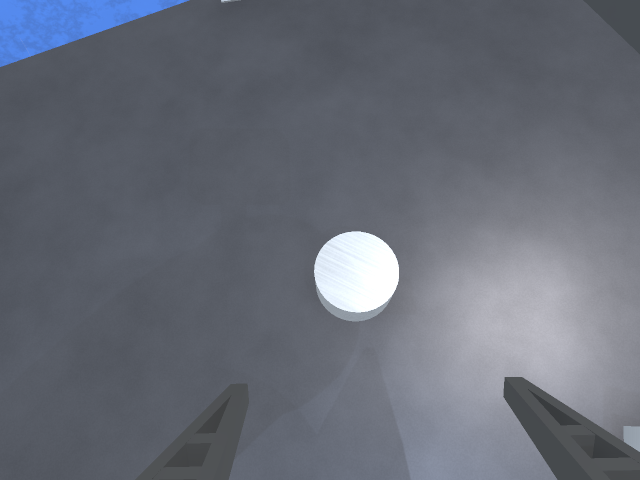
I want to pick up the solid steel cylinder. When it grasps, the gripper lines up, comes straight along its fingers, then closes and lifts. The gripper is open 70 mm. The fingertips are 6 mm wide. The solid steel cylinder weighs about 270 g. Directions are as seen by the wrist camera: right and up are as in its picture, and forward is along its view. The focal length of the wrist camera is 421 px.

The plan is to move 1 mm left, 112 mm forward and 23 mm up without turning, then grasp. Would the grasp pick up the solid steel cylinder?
Yes.

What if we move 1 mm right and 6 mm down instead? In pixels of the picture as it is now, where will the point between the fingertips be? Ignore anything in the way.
[378, 413]

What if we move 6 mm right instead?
[396, 390]

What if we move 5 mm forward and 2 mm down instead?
[373, 392]

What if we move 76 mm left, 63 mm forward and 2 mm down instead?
[175, 341]

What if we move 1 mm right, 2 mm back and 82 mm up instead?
[380, 89]

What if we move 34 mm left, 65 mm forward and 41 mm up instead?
[277, 239]

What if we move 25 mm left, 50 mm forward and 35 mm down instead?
[294, 432]
